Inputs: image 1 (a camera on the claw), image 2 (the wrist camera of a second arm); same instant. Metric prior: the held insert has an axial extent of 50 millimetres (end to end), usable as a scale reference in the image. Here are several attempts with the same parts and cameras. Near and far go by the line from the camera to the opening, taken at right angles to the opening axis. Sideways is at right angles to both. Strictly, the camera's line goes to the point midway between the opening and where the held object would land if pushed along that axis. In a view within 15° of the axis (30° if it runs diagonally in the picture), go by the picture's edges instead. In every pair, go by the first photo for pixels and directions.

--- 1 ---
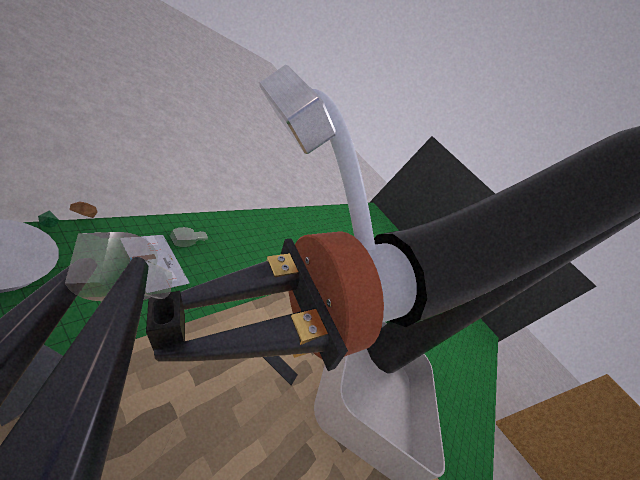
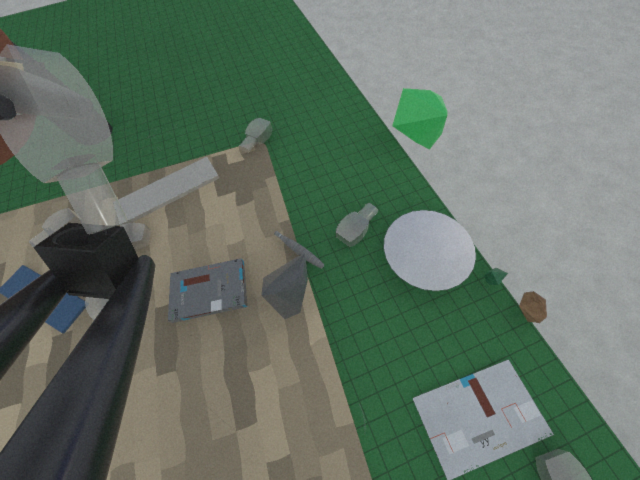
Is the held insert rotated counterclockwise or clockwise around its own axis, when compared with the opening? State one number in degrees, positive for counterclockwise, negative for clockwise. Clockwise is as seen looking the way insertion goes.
-14

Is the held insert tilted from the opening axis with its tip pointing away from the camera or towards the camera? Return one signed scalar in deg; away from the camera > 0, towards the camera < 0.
+18

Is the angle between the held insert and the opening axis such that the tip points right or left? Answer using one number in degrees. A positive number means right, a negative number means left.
+24

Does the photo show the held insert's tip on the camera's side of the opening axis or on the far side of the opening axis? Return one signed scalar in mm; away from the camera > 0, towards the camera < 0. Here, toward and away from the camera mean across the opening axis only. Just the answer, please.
+11.8

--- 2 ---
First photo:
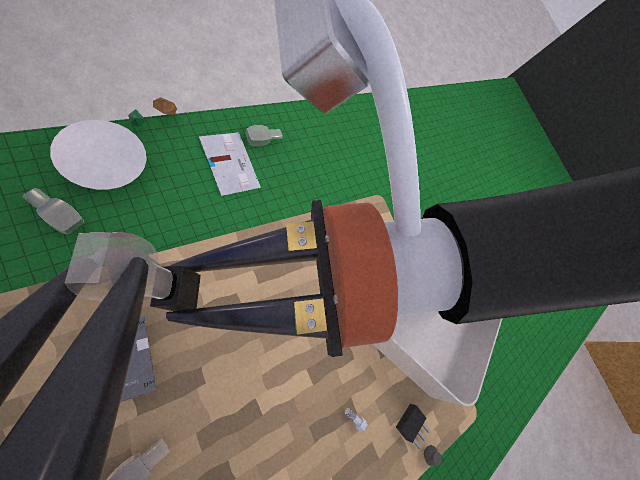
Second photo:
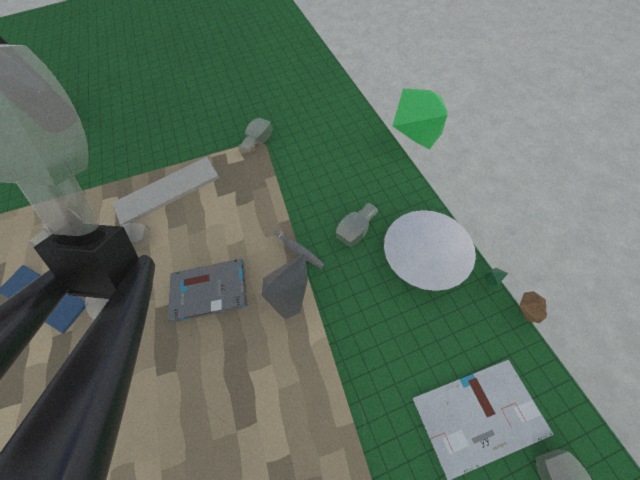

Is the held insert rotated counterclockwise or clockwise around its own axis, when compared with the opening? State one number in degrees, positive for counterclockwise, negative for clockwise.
0

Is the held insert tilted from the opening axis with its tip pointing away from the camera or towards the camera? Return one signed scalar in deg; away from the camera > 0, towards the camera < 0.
0

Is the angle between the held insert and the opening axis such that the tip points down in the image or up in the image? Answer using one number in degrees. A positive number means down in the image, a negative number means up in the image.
0

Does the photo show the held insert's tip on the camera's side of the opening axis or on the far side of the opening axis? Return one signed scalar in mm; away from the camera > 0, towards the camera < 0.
0.0

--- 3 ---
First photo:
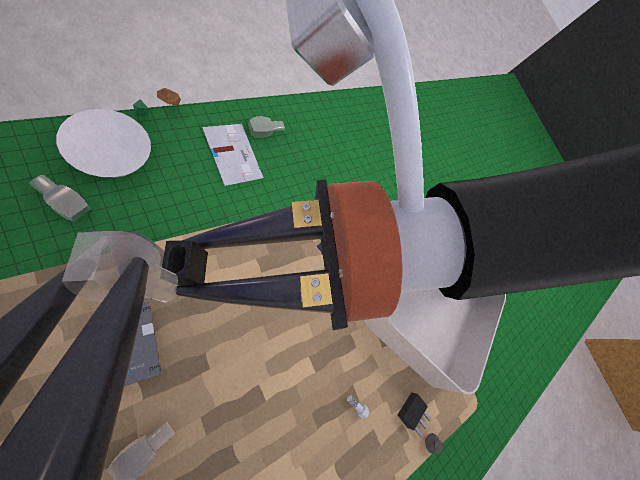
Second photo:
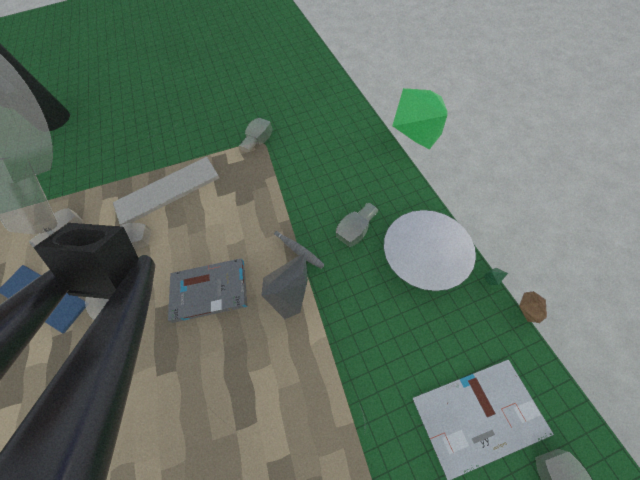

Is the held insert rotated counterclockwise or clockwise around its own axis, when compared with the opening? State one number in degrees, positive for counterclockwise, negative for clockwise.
0

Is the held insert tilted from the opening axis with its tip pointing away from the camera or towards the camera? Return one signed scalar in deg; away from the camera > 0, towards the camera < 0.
-6

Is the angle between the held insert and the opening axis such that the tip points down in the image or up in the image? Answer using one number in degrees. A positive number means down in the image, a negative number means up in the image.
0

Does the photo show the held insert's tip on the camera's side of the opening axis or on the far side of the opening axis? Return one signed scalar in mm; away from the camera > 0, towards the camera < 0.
-6.5

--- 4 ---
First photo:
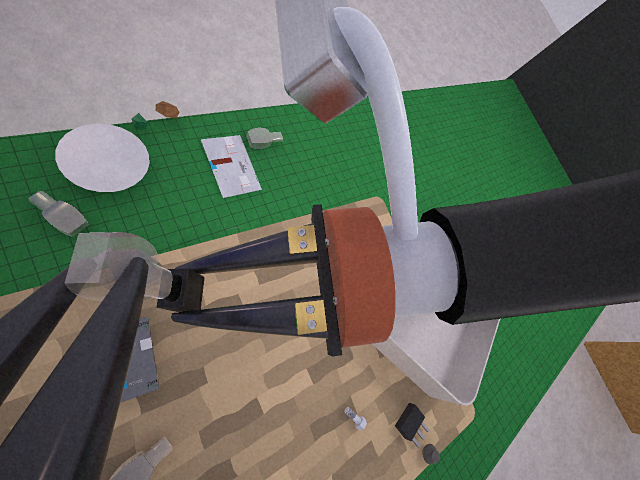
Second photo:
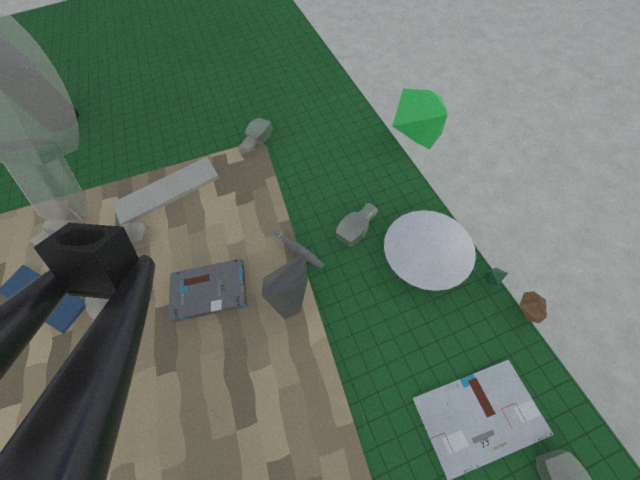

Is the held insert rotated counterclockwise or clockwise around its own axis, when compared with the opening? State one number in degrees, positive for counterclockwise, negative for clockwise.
0

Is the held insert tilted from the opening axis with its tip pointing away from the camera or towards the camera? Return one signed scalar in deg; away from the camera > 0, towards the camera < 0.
0

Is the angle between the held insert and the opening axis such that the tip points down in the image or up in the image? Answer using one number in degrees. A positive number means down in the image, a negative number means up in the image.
0

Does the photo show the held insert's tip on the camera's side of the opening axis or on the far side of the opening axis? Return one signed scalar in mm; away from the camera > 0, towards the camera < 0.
0.0
